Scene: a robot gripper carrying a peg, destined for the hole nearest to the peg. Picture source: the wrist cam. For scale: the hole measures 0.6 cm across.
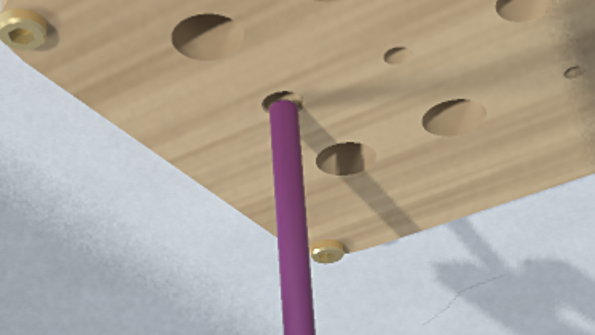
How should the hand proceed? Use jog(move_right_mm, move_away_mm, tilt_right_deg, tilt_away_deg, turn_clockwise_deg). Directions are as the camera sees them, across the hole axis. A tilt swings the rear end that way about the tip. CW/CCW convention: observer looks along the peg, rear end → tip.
jog(0.0, 0.0, 0, 0, 0)

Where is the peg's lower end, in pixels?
[283, 104]

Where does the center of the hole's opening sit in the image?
[283, 104]

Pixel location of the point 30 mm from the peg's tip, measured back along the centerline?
[295, 279]

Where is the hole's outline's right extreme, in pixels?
[302, 102]

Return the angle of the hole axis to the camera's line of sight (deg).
55°

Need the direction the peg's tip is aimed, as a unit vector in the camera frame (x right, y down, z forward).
[-0.06, -0.90, 0.44]

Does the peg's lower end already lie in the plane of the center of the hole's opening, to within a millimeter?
Yes

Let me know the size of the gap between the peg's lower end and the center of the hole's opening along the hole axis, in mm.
0.1 mm

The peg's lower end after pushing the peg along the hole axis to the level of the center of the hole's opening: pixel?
[283, 104]

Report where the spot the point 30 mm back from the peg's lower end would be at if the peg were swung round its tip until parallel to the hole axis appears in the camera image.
[295, 279]
